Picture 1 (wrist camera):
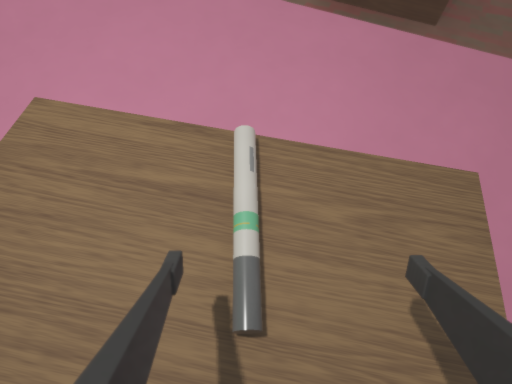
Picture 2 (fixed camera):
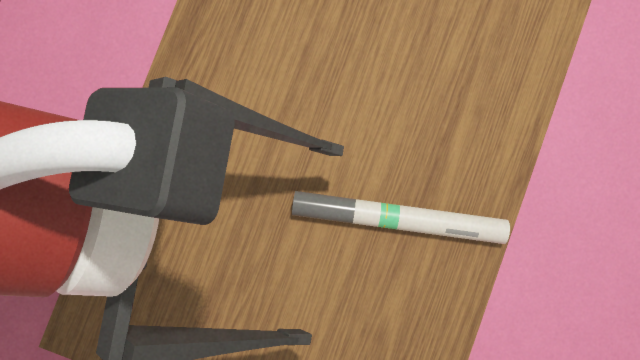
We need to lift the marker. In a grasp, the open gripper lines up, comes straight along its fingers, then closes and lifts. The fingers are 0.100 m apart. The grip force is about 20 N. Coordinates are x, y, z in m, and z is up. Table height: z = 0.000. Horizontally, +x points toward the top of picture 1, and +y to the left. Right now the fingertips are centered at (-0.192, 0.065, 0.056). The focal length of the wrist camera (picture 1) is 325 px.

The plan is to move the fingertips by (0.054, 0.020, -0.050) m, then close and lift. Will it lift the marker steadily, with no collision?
Yes.
